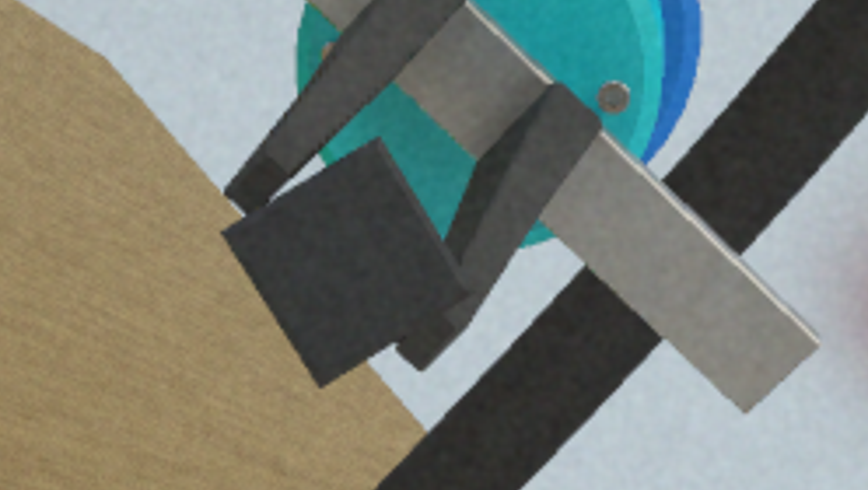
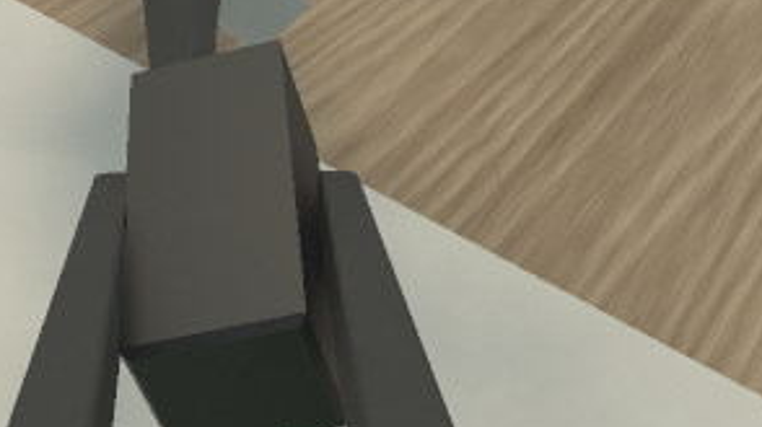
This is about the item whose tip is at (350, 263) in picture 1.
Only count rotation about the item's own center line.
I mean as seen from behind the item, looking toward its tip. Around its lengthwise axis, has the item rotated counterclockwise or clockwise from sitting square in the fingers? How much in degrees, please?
16 deg counterclockwise
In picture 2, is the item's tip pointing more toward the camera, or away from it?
Away
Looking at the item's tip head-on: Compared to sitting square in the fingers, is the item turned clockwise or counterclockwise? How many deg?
16 deg clockwise
